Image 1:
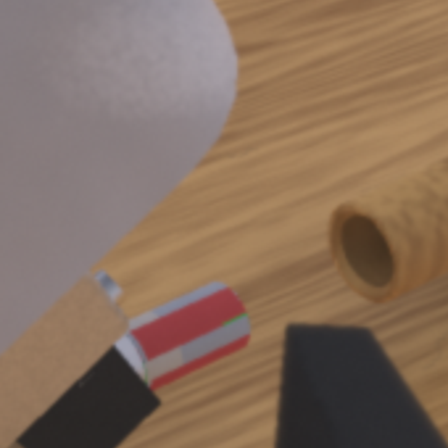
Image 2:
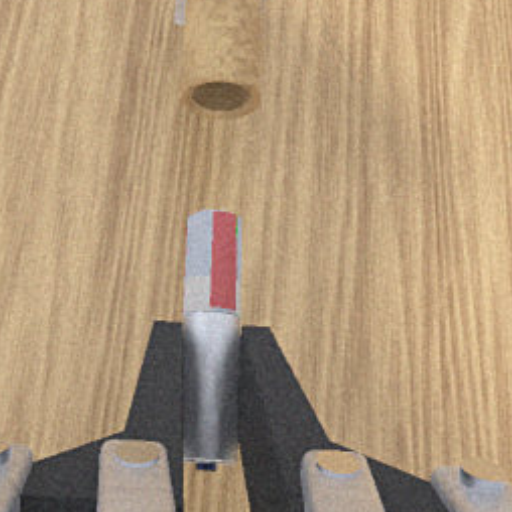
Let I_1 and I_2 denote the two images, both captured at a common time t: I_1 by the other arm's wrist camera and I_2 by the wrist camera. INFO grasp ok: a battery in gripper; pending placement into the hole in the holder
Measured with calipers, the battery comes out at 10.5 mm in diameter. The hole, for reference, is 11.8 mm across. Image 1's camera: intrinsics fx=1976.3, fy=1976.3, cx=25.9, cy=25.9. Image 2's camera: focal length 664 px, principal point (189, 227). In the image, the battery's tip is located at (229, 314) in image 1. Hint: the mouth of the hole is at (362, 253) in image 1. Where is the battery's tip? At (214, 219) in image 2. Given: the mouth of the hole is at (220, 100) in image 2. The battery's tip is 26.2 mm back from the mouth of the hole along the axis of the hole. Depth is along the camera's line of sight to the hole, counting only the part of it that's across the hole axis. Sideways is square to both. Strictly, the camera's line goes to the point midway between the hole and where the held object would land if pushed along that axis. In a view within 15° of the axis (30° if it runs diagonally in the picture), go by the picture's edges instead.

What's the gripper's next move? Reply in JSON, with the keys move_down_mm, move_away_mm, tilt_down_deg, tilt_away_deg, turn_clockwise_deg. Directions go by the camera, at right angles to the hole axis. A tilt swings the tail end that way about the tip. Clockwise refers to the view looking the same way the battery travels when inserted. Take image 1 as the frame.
{"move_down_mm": 0.1, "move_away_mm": -0.3, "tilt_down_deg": 0, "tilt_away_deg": 0, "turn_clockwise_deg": 0}
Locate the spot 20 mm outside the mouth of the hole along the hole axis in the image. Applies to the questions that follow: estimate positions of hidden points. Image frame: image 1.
(262, 299)
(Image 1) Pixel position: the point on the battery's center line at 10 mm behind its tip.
(175, 339)
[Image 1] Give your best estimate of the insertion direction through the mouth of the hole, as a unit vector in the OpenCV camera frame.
[0.82, -0.29, 0.49]
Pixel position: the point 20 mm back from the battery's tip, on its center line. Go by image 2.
(211, 322)
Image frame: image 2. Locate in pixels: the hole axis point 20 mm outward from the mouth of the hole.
(217, 189)
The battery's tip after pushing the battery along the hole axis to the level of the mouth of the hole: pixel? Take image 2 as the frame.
(218, 101)
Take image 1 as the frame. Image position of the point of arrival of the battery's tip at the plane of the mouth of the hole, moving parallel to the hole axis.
(360, 253)
